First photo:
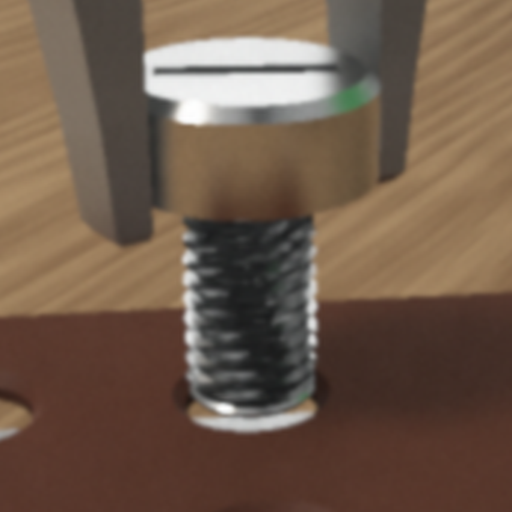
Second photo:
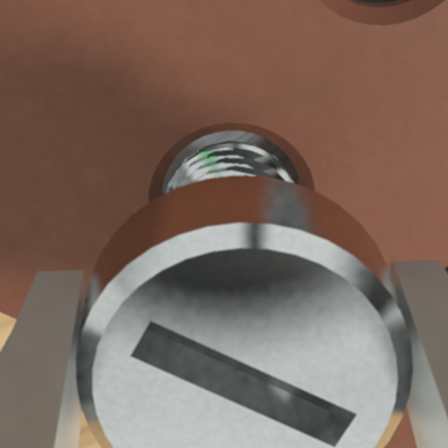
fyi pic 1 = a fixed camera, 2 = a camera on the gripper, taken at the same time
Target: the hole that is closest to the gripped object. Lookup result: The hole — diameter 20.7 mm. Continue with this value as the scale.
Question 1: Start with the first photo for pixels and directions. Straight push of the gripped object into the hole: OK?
Yes. It's lined up and straight, so push it straight in.
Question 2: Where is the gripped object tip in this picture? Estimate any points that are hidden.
[252, 389]
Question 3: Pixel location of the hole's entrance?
[251, 391]
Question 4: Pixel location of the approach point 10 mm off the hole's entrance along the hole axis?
[249, 333]
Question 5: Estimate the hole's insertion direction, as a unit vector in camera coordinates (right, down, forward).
[0.00, 0.90, 0.44]
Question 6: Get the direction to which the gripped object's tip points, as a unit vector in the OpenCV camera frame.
[-0.02, 0.90, 0.44]
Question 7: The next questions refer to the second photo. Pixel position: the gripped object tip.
[231, 201]
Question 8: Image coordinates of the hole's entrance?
[231, 201]
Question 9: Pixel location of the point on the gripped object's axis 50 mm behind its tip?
[244, 380]
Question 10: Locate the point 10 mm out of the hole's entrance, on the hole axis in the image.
[234, 230]
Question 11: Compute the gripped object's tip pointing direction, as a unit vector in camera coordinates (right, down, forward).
[0.00, -0.40, 0.92]
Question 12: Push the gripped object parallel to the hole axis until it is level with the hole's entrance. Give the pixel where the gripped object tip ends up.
[231, 200]
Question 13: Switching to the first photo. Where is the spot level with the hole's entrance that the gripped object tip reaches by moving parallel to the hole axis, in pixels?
[252, 391]
